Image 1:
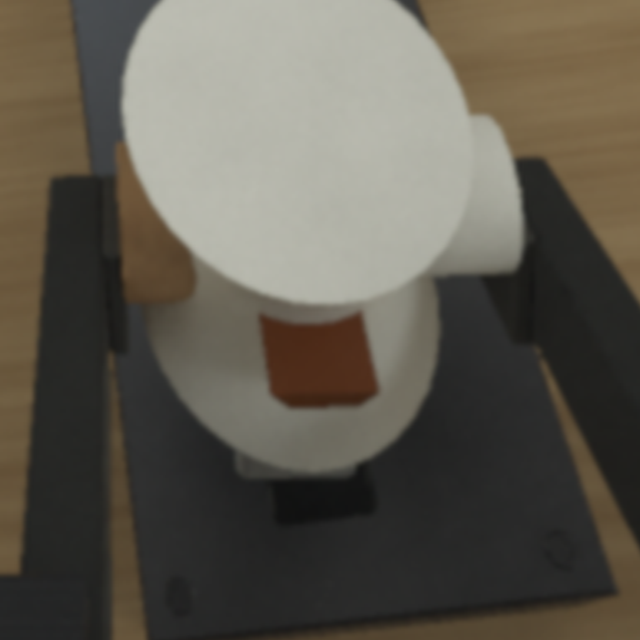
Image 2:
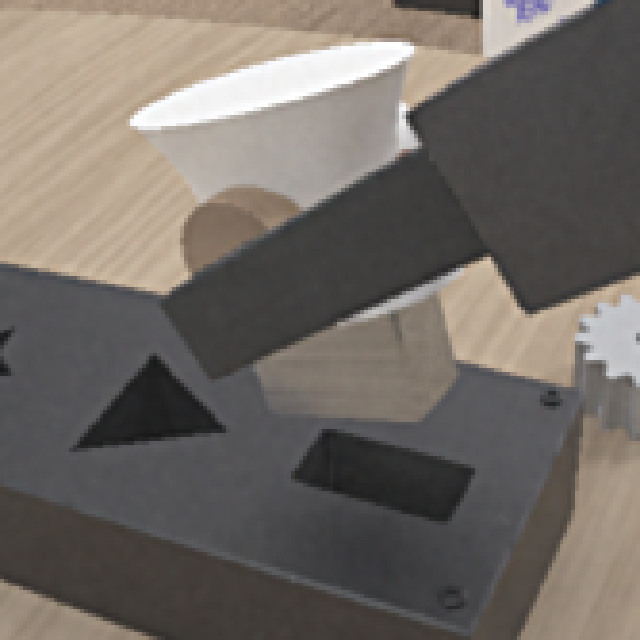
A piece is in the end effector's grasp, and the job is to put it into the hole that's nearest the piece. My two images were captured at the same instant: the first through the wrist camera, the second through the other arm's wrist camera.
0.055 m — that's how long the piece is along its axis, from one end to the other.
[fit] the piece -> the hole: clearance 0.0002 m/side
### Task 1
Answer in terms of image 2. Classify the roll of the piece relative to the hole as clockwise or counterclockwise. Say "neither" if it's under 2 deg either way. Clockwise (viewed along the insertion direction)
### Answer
Clockwise
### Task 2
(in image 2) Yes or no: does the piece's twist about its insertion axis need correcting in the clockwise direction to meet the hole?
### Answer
No
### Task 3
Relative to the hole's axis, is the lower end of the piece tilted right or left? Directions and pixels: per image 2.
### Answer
Right
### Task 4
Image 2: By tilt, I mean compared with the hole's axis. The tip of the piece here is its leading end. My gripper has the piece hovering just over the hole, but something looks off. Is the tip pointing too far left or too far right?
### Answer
Too far right.
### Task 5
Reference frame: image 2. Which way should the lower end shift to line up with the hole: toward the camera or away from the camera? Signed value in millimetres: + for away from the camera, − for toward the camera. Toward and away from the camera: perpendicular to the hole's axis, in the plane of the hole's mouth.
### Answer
1.3
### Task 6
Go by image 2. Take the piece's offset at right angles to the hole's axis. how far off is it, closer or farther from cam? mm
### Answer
closer, 1.3 mm
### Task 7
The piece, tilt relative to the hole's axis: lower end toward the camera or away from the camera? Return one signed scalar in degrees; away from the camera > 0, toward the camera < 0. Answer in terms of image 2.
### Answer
-14
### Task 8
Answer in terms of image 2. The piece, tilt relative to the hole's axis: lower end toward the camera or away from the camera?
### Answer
Toward
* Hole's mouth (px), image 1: x=301, y=399
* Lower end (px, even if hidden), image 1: x=278, y=363
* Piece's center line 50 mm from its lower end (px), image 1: x=289, y=133
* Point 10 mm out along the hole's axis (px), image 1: x=299, y=387
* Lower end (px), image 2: x=363, y=396
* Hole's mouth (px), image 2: x=383, y=473
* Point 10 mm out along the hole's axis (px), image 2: x=380, y=433
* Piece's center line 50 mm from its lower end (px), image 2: x=277, y=114
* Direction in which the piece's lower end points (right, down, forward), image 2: [0.26, 0.80, 0.55]
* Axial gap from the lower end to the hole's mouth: 20.2 mm
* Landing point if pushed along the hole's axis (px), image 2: x=370, y=479
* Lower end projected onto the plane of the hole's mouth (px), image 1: x=284, y=391
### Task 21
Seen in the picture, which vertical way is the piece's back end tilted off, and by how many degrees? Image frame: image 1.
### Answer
Up, 17°
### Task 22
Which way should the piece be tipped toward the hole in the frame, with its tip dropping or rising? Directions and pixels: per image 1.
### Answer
rising
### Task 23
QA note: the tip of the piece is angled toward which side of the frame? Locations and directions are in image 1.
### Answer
Left
